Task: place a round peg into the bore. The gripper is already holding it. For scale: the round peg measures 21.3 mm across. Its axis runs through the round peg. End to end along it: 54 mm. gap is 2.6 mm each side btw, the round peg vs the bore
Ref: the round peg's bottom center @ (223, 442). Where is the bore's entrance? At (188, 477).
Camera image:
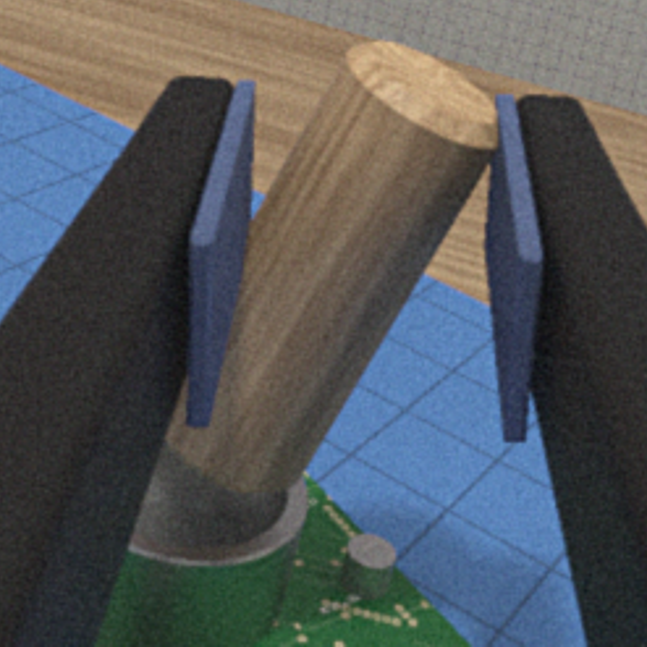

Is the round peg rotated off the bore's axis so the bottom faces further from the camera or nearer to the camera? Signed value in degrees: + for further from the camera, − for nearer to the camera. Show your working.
If it were straight, the round peg would be seen about 56° from end-on
It's seen about 58° from end-on
Its top leans 58 - 56 = 2° further from the camera, so its bottom points nearer to the camera
Answer: -2
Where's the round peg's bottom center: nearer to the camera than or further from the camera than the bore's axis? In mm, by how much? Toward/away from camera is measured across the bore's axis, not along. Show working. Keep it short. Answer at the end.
Bottom at (223, 442), bore at (188, 477)
Gap along the axis ≈ 8.6 mm
Pushed straight in, it lands at (209, 500)
Its miss has a component of 17.9 px nearer to the camera
Scale that way ≈ 4.96 px/mm
Offset = 17.9 / 4.96 = 3.6 mm
Answer: 3.6 mm nearer
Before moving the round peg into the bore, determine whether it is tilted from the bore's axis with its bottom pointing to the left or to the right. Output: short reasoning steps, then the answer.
Bottom at (223, 442)
50 mm back along its center line: (415, 112)
If it were straight, that would be at (309, 77)
The difference has a component of 111.3 px to the right
At about 8.46 px/mm, that's 111.3 / 8.46 = 13.2 mm
Its top leans asin(13.2 / 50) = 15° that way, so its bottom points to the left
Answer: left
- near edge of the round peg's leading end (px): (214, 483)
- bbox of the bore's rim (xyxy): [85, 415, 288, 547]
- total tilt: 15 degrees
